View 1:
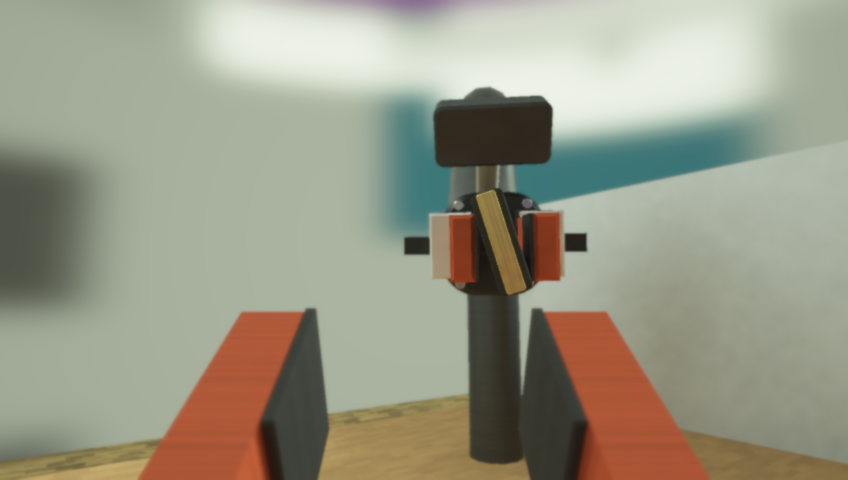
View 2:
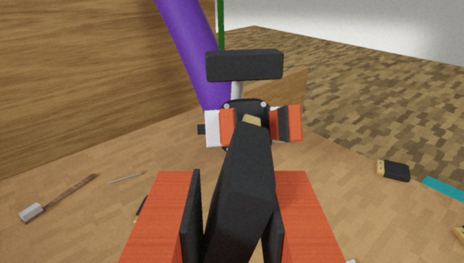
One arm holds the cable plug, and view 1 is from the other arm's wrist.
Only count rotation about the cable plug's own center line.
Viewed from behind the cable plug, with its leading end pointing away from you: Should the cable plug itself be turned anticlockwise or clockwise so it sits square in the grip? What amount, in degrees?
16° anticlockwise
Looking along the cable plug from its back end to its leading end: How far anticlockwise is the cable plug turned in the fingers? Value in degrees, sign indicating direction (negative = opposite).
-16
